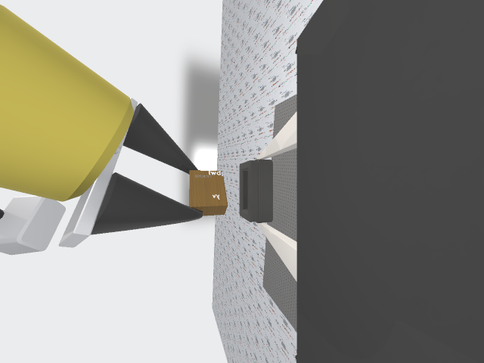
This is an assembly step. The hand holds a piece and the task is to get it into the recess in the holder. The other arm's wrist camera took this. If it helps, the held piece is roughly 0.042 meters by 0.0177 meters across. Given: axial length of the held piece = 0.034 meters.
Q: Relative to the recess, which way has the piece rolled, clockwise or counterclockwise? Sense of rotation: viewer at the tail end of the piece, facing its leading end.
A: counterclockwise

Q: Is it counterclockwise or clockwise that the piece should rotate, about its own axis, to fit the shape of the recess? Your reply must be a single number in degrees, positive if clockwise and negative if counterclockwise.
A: 37.9

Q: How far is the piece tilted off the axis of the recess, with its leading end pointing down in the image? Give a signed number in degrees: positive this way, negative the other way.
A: 0.0

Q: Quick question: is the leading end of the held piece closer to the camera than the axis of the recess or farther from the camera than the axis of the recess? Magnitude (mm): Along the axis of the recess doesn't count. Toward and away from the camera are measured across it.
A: Hard to tell from this view: somewhere between 12.0 mm closer and 3.0 mm farther. I'd look again from closer, or from another side.

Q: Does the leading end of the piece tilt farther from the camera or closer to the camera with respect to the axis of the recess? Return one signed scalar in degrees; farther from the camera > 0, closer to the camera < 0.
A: -0.3

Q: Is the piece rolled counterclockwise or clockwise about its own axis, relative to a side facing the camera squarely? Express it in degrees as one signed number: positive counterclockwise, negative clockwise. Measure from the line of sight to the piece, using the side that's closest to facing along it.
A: 34.7
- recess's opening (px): (244, 190)
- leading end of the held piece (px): (223, 192)
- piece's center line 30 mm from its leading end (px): (193, 192)
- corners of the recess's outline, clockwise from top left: (241, 170), (247, 169), (247, 212), (241, 209)
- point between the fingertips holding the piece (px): (199, 193)
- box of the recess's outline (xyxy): [241, 169, 247, 212]
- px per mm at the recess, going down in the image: 0.9
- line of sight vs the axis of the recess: 71.3°
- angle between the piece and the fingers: 40.5°
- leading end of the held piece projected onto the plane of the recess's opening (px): (245, 191)
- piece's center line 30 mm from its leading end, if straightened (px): (193, 192)
